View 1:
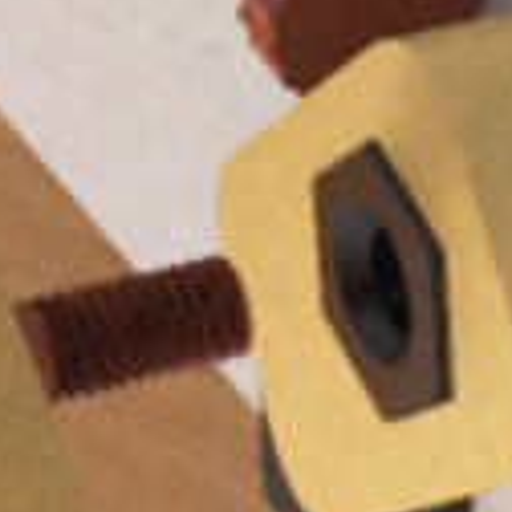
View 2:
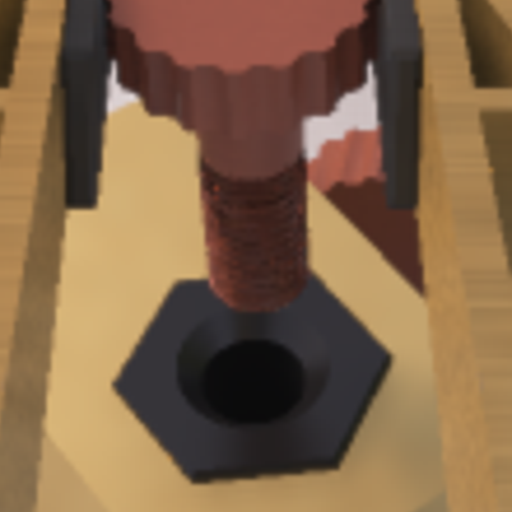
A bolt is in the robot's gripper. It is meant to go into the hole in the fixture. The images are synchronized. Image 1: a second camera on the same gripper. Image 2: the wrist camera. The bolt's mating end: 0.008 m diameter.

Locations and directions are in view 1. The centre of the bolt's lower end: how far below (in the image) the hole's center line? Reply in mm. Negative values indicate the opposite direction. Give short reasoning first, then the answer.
Tip at x=232, y=305, hole at x=371, y=286
Gap along the axis ≈ 10.7 mm
Pushed straight in, it lands at x=369, y=272
Its miss has a component of 13.6 px toward the top of the picture
Scale that way ≈ 13.97 px/mm
Offset = 13.6 / 13.97 = 1.0 mm
Final answer: -1.0

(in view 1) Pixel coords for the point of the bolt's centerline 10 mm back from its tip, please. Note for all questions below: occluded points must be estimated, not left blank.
x=100, y=336

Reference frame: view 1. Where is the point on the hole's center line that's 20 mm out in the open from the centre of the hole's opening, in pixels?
x=113, y=348

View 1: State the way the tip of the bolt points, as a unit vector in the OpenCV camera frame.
[0.95, -0.21, 0.23]

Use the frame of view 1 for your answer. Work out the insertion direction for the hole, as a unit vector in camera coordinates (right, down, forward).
[0.95, -0.21, 0.23]

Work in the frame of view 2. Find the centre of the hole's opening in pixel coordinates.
x=252, y=366

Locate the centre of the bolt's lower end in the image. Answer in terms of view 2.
x=259, y=273

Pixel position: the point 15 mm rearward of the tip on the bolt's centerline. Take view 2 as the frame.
x=250, y=139

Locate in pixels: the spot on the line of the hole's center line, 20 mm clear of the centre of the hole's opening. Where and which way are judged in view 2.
x=241, y=196

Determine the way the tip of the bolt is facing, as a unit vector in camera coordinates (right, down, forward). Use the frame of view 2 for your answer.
[0.04, 0.76, 0.65]

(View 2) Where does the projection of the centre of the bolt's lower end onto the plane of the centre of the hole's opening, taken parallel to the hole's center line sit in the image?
x=264, y=362
